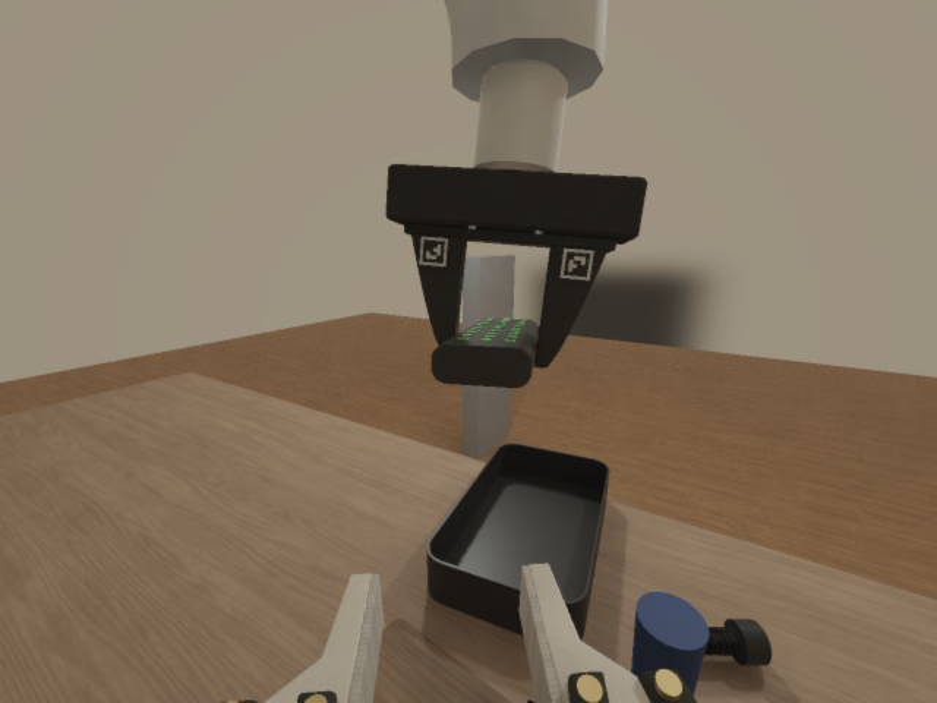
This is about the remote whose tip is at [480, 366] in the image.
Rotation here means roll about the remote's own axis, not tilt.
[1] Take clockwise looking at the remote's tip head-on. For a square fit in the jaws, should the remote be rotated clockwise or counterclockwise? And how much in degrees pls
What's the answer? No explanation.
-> 5° clockwise
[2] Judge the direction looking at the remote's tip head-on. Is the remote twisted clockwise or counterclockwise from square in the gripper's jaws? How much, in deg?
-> 5° counterclockwise
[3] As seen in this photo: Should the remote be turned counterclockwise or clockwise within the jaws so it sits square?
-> clockwise
